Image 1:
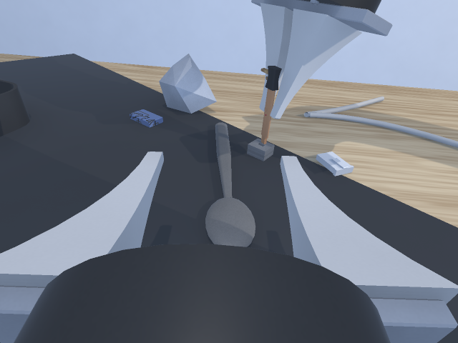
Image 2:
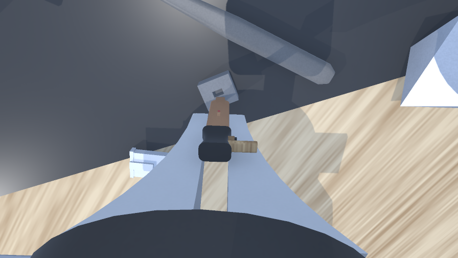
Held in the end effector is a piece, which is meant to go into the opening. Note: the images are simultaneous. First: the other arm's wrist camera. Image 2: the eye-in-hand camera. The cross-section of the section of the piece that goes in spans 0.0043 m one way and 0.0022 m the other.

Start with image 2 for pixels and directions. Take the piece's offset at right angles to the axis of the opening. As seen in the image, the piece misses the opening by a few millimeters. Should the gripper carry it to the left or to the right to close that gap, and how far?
To the left, 2 mm
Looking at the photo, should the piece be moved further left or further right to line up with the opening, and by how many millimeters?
Further left, 2 mm
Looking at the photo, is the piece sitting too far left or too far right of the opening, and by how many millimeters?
Too far right, 2 mm
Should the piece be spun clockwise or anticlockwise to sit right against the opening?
anticlockwise
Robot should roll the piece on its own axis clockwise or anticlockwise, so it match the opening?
anticlockwise
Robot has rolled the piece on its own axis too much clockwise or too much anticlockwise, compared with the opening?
clockwise
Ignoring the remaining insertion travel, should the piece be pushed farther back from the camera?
No.
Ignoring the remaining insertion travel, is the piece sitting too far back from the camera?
Yes.
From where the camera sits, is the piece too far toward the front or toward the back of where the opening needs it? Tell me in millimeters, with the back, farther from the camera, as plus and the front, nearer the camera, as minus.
+3 mm
